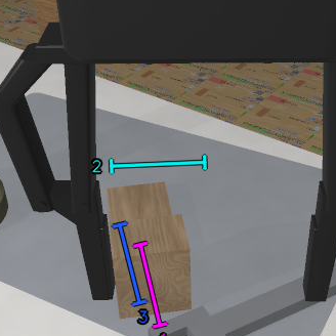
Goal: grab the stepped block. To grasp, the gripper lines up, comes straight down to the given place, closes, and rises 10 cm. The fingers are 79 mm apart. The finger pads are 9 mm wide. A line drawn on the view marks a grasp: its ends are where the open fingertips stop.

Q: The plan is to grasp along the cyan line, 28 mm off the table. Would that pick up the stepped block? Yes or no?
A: No
